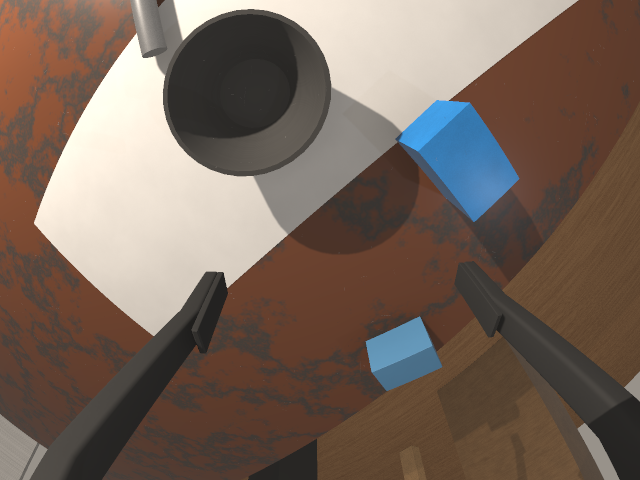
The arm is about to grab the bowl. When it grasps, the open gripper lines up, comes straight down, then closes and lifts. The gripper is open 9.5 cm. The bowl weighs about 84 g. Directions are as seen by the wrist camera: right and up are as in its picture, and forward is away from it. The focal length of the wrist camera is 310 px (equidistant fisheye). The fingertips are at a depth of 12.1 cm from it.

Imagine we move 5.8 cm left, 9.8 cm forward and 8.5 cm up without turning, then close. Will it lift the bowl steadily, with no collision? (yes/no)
no

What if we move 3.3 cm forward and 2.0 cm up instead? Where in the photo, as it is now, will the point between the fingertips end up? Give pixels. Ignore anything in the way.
(339, 230)

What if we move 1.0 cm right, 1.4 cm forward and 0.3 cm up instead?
(365, 267)

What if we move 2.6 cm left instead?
(279, 279)

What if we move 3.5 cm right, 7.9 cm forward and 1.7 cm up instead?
(388, 237)
